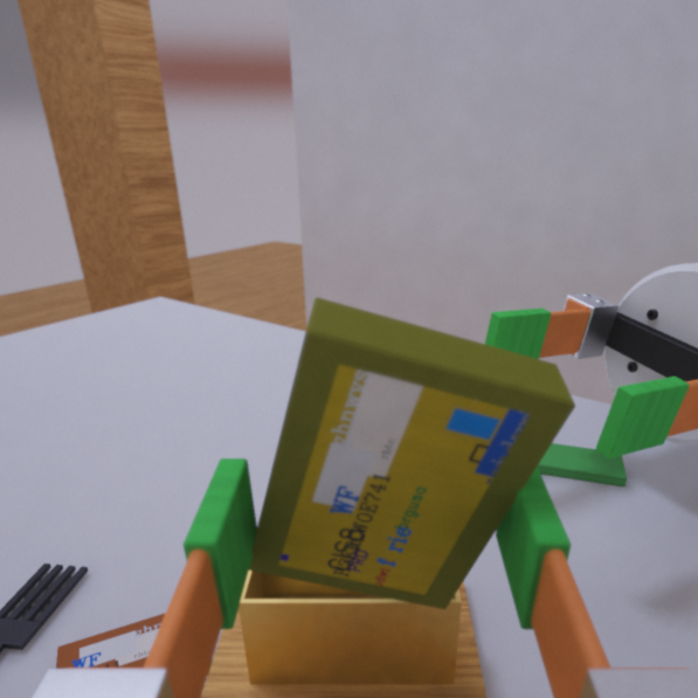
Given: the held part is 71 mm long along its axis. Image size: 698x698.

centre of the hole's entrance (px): (351, 572)
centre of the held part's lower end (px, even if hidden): (350, 568)
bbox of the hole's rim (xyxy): [243, 548, 456, 599]
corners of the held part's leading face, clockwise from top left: (260, 528), (438, 566), (442, 608), (249, 569)
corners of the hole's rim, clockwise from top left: (258, 548), (447, 548), (456, 599), (243, 599)
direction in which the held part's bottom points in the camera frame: [-0.28, 0.78, 0.56]
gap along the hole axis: 10 mm
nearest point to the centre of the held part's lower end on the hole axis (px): (350, 544)
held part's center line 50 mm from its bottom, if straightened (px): (345, 399)
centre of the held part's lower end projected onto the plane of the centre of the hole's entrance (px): (350, 596)
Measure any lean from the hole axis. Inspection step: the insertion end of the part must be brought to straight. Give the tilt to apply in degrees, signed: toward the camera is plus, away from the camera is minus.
11°
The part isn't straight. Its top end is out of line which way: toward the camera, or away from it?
toward
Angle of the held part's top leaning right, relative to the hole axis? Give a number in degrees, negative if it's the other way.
16
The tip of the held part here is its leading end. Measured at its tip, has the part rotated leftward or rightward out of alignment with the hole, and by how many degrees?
Leftward, 16°
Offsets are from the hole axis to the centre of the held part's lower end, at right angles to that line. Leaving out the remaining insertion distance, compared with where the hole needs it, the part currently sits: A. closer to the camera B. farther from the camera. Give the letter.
A
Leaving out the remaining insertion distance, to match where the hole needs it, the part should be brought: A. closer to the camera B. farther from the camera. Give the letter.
B
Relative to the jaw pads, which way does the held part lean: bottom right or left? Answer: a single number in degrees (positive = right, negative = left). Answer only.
-17
